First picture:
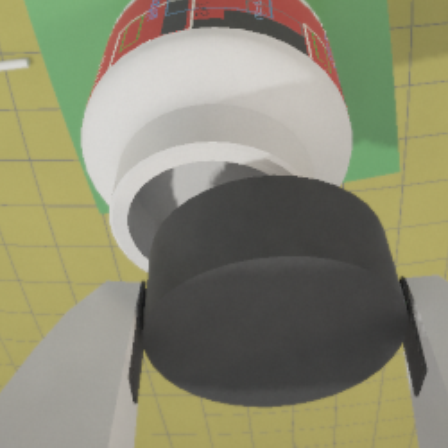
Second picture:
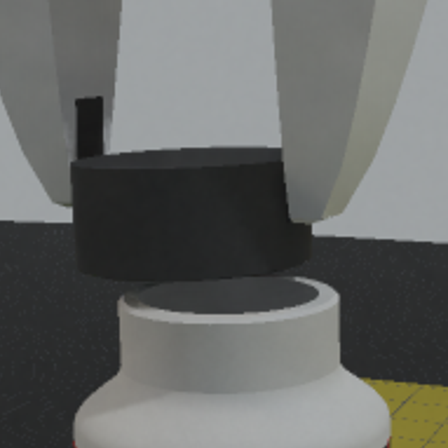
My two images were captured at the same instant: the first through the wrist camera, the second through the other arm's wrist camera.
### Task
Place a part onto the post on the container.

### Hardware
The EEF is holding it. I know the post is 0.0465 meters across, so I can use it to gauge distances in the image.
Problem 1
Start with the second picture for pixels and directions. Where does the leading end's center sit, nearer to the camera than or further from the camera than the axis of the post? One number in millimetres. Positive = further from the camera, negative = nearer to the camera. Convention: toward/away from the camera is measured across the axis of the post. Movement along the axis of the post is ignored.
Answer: +11

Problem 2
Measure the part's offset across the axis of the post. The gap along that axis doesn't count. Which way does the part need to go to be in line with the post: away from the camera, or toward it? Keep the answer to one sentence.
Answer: It needs to go toward the camera.

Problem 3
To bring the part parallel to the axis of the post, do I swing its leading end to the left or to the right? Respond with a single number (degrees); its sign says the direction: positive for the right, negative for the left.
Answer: -1

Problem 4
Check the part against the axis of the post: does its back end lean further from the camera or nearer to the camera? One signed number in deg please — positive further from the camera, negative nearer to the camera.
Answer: +1
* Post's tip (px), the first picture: (214, 227)
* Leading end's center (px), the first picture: (269, 262)
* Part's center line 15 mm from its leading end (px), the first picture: (274, 314)
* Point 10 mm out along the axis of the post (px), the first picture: (213, 259)
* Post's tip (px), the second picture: (228, 293)
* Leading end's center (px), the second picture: (194, 259)
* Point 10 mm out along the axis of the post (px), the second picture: (227, 246)
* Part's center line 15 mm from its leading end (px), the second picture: (191, 190)
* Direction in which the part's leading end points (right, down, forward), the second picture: [0.02, 0.97, 0.26]
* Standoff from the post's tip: 5 mm
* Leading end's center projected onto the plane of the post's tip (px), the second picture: (194, 284)
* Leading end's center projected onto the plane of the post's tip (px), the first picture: (268, 244)
